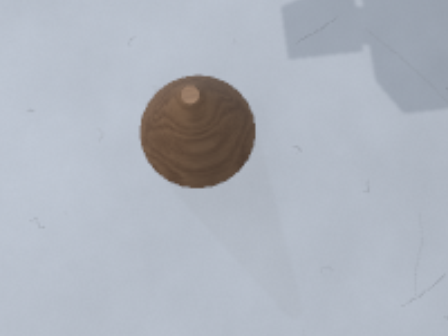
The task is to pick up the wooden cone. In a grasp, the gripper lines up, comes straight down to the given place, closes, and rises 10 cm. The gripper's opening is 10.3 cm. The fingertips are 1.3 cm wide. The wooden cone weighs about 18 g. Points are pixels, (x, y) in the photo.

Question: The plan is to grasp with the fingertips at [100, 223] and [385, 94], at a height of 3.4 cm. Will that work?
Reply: No
